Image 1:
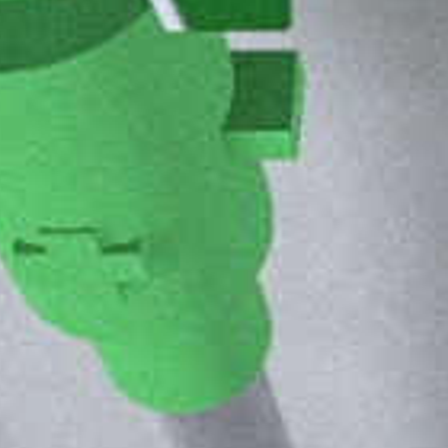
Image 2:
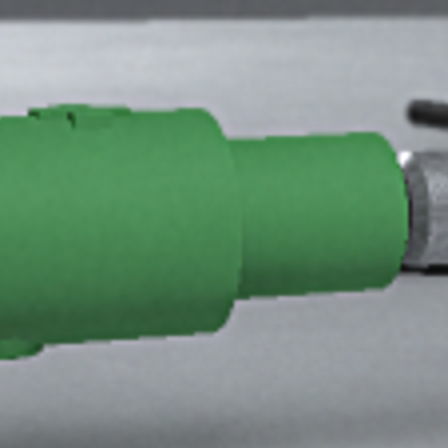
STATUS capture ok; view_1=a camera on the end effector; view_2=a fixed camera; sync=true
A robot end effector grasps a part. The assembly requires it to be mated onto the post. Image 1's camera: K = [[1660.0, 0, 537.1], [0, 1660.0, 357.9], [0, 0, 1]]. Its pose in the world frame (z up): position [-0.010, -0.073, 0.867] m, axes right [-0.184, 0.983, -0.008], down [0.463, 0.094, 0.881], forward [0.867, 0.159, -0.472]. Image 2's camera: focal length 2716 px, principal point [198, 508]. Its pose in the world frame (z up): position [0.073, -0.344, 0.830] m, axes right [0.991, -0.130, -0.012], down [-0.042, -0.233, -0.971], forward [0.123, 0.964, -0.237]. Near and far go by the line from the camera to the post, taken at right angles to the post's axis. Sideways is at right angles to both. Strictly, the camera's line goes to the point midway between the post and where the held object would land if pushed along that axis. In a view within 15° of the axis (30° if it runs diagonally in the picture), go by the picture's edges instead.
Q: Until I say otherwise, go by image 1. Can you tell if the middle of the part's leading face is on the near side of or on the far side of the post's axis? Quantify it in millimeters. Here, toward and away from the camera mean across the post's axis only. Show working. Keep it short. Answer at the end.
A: Image 1: leading end at [188, 338], post at [192, 347]
Image 2: leading end at [378, 210], post at [395, 209]
Let g be the gap along the axis, d the offset away from image 1's camera, and s the offset to the right in image 1
s ≈ 0.0 mm
In image 1 it looks 0.9 mm out along the axis: 0.52 g + 0.86 d = 0.9
In image 2 it looks 1.6 mm out along the axis: 0.92 g - 0.12 d + 0.37 s = 1.6
Solving: g = 1.7 mm, d = 0.0 mm
Answer: 0.0 mm
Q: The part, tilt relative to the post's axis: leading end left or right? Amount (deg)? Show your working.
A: Leading end at [188, 338]
30 mm back along its center line: [105, 144]
If it were straight, that would be at [105, 144]
The difference has a component of 0.0 px left
At about 13.6 px/mm, that's 0.0 / 13.6 = 0.0 mm
Its rear end leans asin(0.0 / 30) = 0° that way
Answer: 0°
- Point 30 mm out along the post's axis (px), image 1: [111, 158]
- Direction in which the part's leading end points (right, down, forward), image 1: [0.02, 0.47, 0.88]
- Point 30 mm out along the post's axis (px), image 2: [107, 226]
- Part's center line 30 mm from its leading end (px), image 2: [89, 228]
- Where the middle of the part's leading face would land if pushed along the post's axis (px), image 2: [395, 209]
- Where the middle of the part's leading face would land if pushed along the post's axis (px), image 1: [192, 347]
